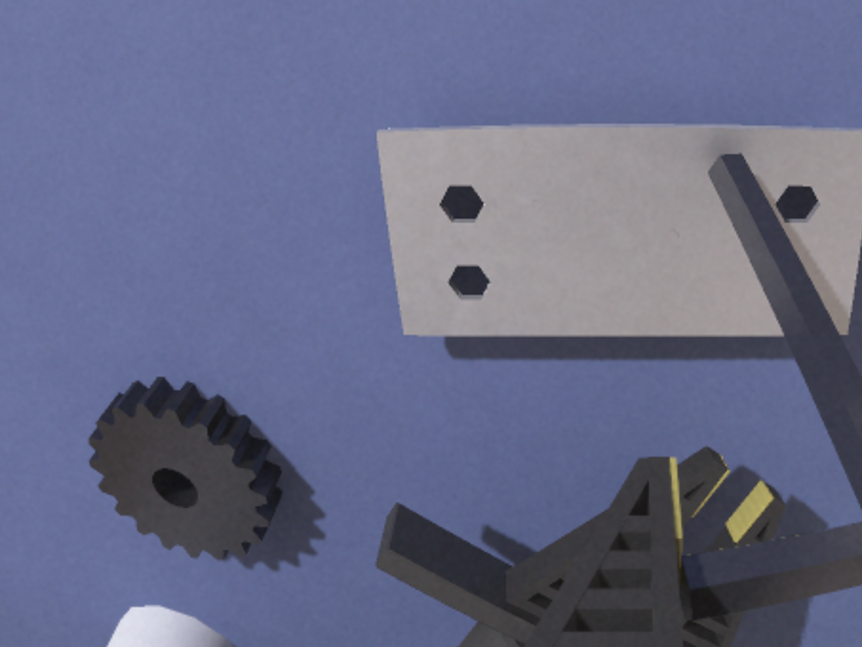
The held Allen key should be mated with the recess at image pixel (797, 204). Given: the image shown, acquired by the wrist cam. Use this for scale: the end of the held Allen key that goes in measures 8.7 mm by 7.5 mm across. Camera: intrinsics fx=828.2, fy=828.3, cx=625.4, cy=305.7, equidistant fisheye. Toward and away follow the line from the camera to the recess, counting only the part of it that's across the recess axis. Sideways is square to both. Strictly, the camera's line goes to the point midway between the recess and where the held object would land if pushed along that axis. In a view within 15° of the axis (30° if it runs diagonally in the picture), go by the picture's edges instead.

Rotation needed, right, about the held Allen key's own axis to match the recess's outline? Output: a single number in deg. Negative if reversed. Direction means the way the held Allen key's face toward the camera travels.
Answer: 0
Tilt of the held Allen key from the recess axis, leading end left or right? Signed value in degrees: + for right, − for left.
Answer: -5
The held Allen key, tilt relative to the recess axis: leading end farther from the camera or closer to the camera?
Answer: Closer
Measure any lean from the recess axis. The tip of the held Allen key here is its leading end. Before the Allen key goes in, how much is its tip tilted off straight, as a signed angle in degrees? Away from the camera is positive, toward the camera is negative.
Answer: -16°
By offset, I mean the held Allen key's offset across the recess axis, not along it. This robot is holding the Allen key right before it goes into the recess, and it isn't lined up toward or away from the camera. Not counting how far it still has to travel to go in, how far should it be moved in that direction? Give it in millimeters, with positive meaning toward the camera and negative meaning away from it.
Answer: -14.6 mm
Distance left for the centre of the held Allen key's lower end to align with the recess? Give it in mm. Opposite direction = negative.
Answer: -10.1
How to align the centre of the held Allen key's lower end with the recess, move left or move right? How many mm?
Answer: Right, 10.1 mm
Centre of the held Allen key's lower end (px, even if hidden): x=728, y=169
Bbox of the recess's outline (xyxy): [776, 185, 819, 222]
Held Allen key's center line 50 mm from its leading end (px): x=821, y=354
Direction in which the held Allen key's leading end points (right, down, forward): [-0.19, -0.67, 0.72]
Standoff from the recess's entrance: 4.5 mm
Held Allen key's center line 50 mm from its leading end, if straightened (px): x=768, y=296
